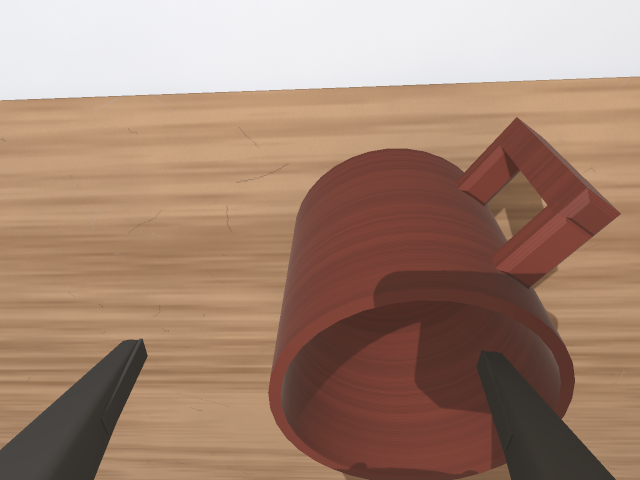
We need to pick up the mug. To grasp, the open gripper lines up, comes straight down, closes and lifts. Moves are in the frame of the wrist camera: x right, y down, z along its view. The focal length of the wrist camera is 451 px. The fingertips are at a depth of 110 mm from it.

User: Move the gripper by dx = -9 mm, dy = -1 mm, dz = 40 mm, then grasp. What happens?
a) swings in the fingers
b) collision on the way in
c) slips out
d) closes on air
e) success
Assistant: e

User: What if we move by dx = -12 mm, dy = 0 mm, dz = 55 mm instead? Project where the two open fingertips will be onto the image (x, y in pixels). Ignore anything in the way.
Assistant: (172, 311) and (393, 318)

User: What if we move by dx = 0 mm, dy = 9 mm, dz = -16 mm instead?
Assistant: (115, 408) and (506, 422)
